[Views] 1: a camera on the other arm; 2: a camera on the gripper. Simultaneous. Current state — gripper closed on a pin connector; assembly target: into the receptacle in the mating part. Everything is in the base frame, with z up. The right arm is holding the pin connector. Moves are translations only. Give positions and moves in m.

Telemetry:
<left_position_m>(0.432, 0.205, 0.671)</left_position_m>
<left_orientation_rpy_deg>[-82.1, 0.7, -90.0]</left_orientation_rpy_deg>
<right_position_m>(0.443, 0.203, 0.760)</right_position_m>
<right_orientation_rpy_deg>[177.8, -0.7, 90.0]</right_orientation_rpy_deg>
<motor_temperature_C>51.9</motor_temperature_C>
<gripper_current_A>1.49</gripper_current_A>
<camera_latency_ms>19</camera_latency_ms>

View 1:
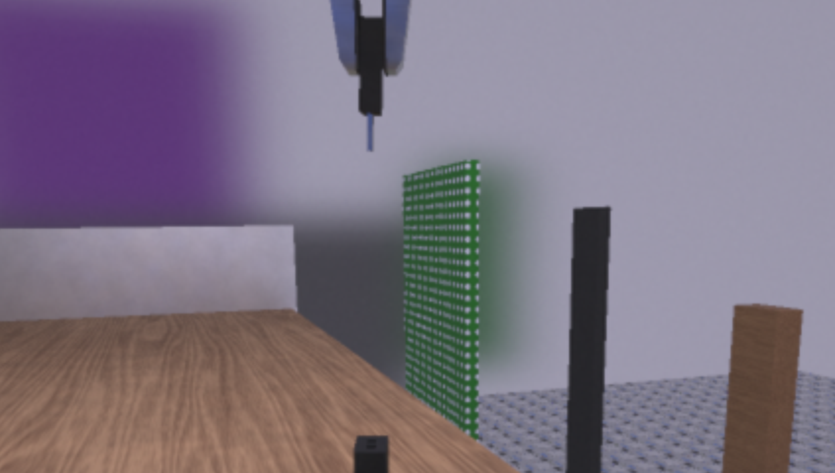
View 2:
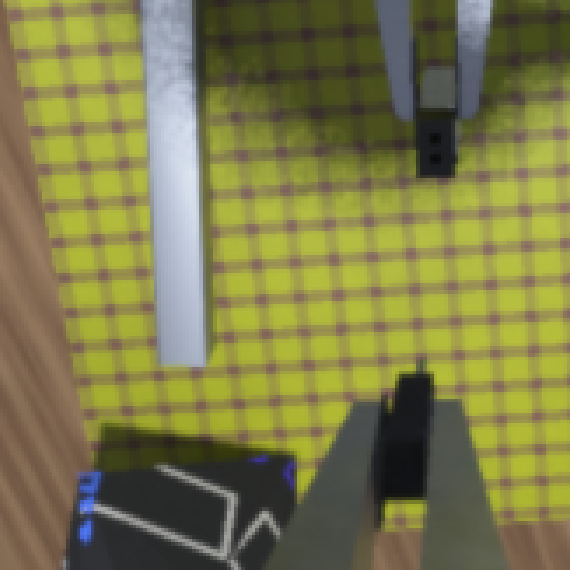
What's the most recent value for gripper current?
1.49 A

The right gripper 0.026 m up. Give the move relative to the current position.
(0.000, 0.000, 0.026)
